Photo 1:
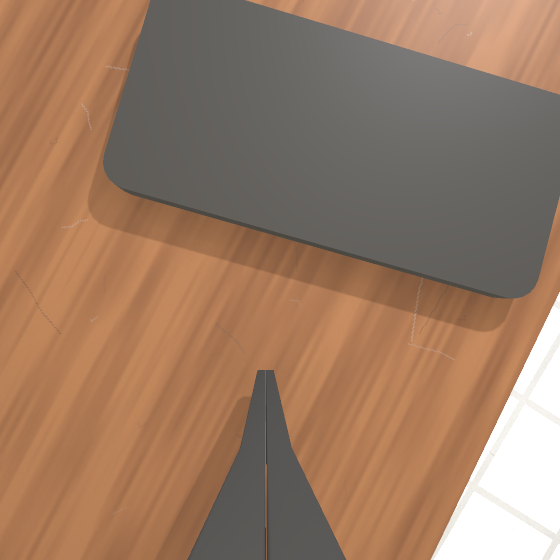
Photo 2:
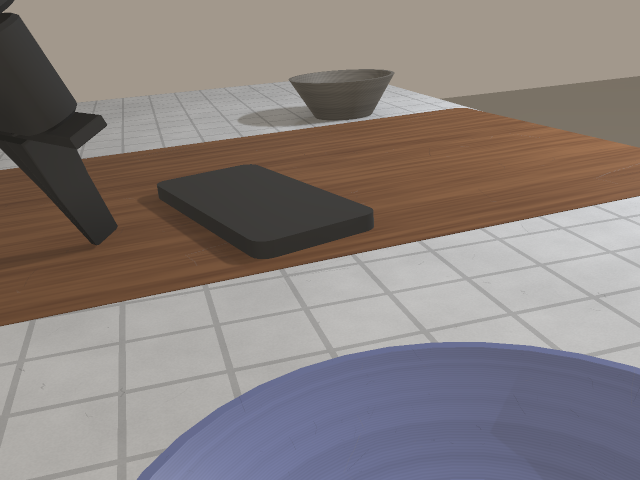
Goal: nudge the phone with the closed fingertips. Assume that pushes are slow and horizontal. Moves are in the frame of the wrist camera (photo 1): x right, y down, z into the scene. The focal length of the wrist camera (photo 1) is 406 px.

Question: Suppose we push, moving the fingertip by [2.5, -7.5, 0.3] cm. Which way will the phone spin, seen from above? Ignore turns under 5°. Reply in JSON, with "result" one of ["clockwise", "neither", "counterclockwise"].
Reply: {"result": "neither"}

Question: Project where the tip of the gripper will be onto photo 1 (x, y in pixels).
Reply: [334, 179]

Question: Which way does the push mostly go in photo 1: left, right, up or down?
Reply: up

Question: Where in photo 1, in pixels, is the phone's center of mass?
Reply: [343, 145]

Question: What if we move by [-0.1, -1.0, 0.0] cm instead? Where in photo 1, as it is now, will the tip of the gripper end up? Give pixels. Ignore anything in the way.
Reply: [264, 359]
